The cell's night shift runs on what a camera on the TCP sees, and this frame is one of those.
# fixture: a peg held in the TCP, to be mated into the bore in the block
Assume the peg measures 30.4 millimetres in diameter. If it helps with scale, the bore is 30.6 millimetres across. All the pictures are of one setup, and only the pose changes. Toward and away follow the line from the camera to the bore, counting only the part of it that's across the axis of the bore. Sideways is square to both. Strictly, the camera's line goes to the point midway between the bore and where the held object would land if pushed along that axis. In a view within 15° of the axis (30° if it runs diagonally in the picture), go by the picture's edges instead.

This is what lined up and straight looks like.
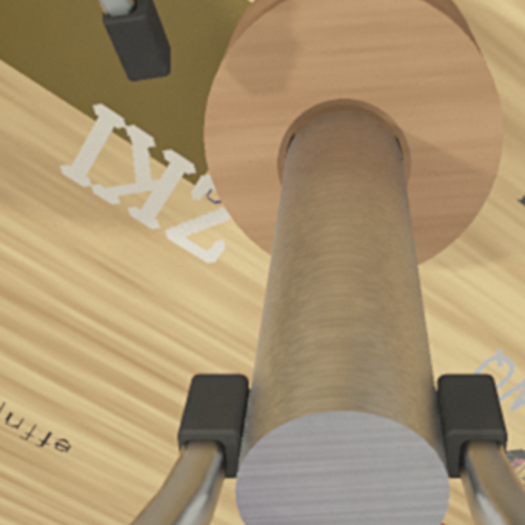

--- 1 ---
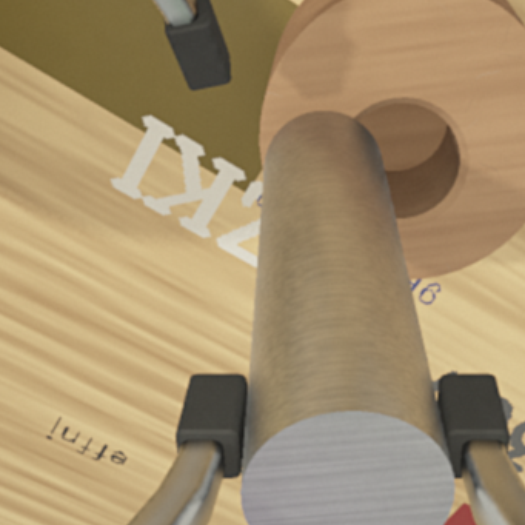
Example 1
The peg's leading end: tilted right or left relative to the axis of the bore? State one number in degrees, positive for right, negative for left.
-3

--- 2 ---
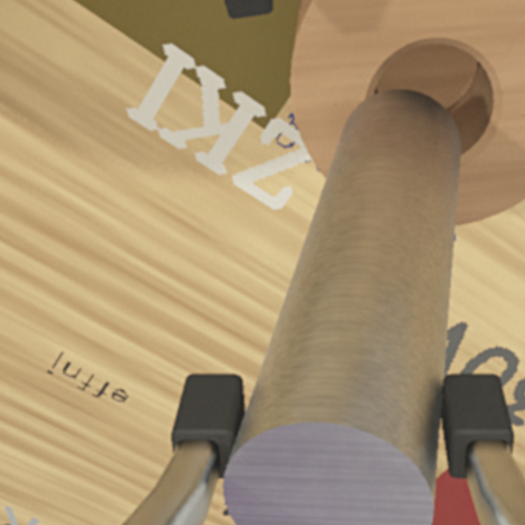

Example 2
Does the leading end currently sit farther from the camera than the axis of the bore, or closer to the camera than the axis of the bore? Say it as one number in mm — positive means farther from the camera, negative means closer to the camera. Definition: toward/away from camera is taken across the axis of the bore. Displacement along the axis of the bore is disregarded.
+6.1

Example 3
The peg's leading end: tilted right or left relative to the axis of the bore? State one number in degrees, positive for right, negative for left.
+7

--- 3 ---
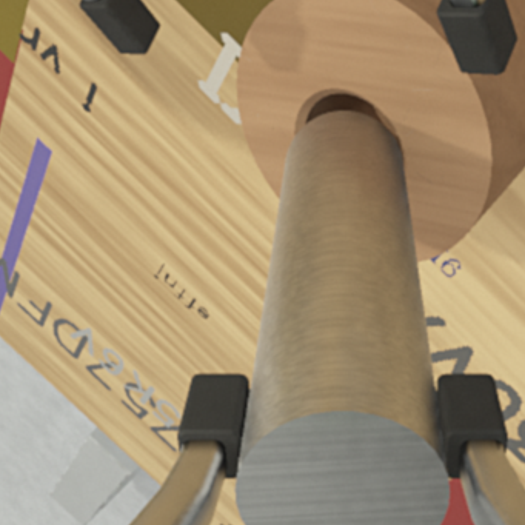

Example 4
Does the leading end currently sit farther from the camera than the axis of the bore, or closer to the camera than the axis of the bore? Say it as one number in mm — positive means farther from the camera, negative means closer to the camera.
-2.6

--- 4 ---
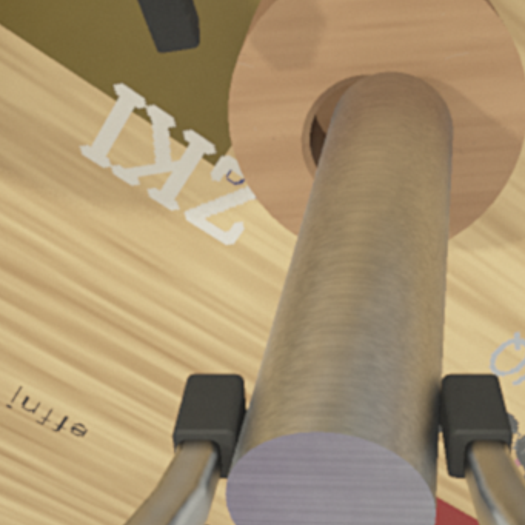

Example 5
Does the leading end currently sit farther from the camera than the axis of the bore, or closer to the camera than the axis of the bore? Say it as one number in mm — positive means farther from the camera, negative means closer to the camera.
-4.5

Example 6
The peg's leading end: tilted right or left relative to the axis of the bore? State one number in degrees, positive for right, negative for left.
+7

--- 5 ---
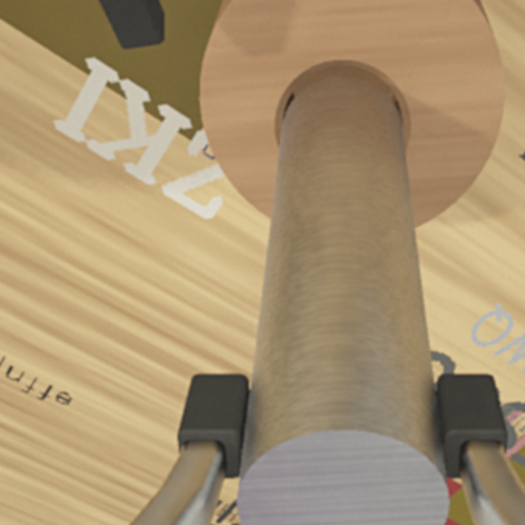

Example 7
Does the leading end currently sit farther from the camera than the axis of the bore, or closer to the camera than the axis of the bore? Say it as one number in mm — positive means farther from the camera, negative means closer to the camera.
0.0

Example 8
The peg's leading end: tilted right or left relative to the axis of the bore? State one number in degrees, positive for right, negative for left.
0

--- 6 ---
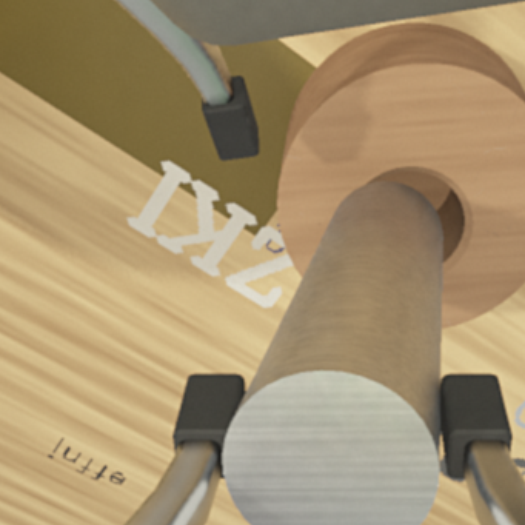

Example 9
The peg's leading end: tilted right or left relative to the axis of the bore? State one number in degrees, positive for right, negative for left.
+4

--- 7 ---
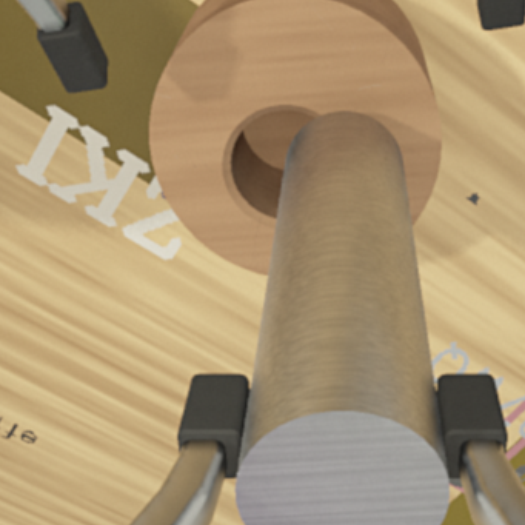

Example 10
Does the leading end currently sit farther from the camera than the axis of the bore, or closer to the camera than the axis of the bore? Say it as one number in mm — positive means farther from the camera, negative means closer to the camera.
-4.1

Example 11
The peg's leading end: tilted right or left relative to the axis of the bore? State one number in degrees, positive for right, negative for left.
0
